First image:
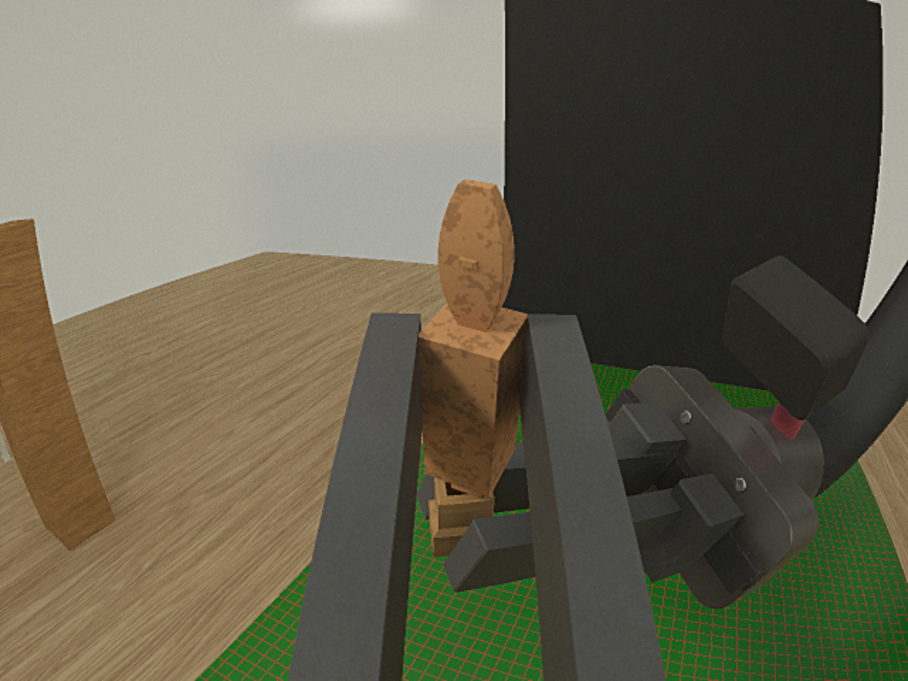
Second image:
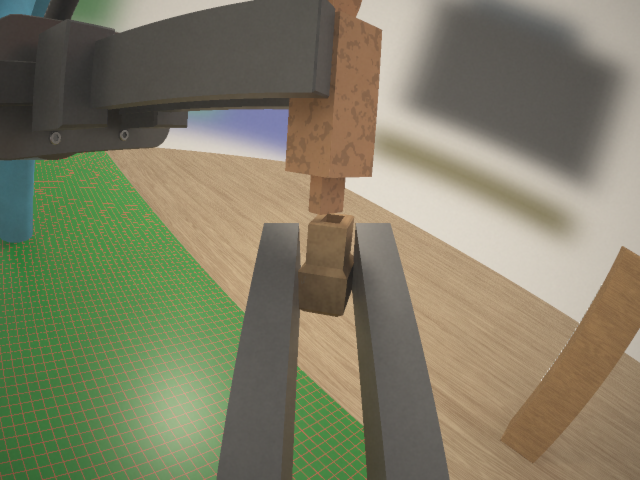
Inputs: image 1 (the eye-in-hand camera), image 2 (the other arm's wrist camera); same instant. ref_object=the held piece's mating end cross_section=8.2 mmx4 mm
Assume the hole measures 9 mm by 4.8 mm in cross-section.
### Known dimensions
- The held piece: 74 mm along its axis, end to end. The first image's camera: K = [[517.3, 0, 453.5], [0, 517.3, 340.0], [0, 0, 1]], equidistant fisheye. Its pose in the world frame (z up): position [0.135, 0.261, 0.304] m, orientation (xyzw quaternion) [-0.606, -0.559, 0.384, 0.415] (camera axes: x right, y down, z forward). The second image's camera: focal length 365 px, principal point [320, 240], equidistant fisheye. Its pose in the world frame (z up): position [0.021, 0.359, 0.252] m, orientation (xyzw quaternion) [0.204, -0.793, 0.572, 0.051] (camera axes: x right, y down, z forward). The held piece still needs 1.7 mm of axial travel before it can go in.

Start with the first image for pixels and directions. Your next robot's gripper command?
Roll the held piece 33 degrees counterclockwise, as seen from its rear end. Move the held piece 1.4 mm left and 1.5 mm away from the camera. Then guide it straight in.
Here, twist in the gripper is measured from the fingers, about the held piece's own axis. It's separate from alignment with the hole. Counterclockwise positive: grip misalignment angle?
-25°
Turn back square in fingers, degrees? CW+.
-25°
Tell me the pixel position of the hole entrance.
[464, 486]
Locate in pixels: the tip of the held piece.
[470, 487]
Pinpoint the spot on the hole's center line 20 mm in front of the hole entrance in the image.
[467, 429]
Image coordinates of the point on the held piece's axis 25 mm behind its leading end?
[472, 414]
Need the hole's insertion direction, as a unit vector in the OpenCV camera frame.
[-0.02, 0.81, 0.58]
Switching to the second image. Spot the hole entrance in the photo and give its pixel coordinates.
[332, 218]
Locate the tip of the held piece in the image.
[325, 212]
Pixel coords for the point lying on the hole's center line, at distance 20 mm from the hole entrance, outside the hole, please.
[339, 139]
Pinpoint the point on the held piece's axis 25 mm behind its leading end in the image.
[333, 111]
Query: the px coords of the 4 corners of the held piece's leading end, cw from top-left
[309, 212], [331, 209], [342, 212], [320, 215]
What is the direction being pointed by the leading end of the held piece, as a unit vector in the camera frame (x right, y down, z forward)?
[-0.07, 0.96, 0.27]
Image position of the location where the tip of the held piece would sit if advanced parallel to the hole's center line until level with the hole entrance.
[325, 218]
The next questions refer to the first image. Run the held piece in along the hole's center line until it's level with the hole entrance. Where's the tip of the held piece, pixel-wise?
[469, 491]
